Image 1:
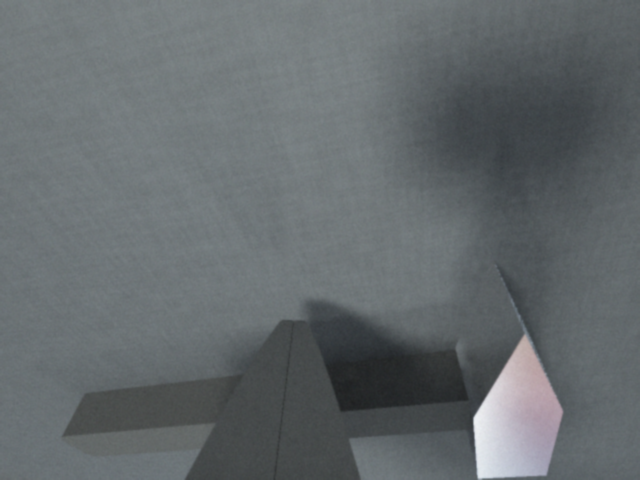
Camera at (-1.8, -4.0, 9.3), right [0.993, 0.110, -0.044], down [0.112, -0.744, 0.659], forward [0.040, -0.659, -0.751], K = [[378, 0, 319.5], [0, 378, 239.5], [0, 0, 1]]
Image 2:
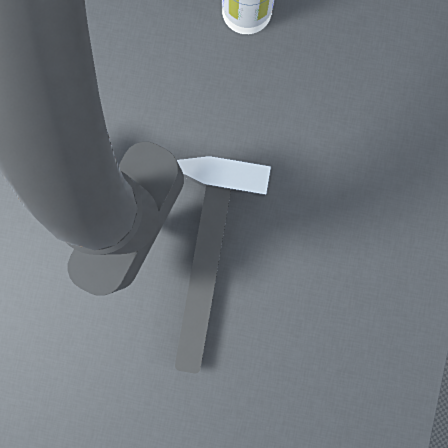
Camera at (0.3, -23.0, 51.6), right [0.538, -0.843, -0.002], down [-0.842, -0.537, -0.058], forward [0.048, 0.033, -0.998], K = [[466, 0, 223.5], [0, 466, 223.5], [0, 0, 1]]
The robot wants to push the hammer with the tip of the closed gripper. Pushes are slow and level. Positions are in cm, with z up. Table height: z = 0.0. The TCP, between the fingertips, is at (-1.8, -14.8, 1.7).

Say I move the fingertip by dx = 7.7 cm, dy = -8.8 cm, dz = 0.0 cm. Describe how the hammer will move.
It slides, and turns counterclockwise by about 60° (seen from above).

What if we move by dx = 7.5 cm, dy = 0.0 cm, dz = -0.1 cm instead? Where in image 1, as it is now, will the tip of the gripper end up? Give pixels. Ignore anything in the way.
(508, 348)
